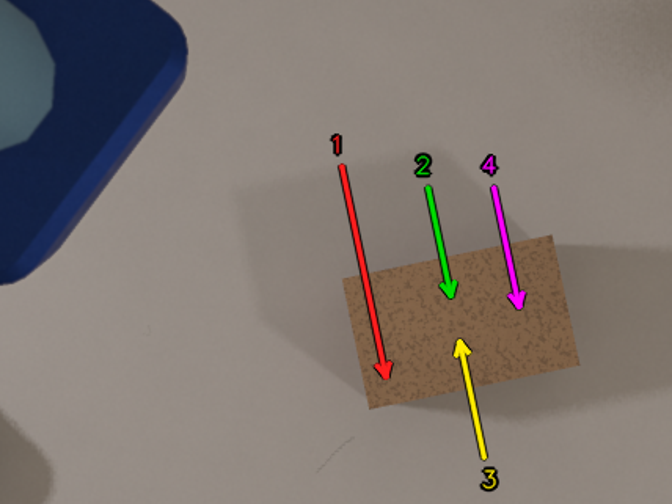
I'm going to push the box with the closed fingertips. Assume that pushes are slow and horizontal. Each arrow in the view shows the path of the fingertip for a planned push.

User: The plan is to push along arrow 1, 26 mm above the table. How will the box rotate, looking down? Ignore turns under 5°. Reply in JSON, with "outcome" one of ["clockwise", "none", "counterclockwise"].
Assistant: {"outcome": "counterclockwise"}
